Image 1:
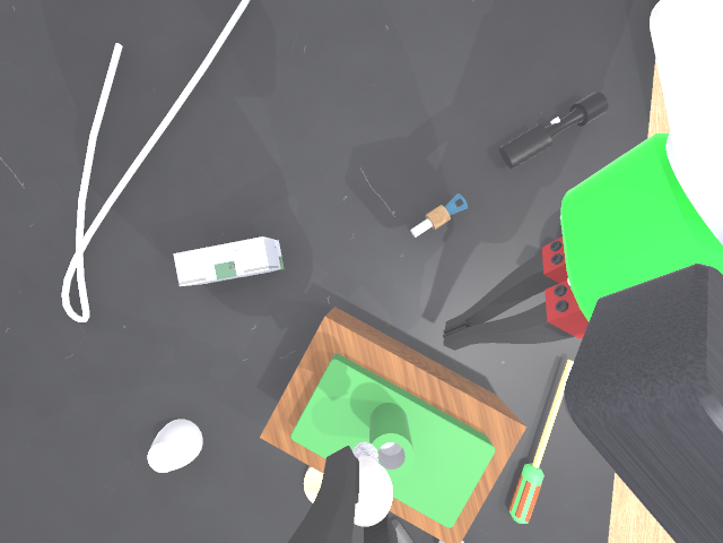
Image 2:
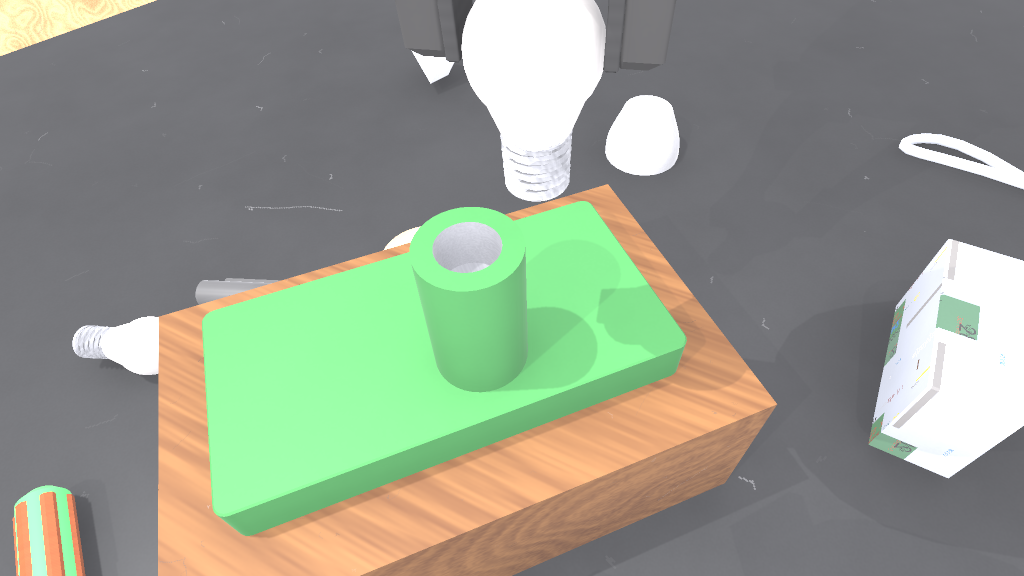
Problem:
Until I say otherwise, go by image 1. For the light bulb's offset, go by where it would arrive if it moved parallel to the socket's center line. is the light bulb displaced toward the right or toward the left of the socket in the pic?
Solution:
toward the left
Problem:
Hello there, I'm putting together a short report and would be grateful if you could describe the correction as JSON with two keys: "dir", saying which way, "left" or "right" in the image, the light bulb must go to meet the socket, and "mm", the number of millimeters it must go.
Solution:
{"dir": "right", "mm": 13}
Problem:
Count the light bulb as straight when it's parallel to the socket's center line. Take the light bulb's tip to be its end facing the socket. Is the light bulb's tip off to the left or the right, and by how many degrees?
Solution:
The left, 3°
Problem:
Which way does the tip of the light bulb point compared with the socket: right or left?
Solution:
Left
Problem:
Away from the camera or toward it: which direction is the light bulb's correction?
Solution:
Away from the camera.
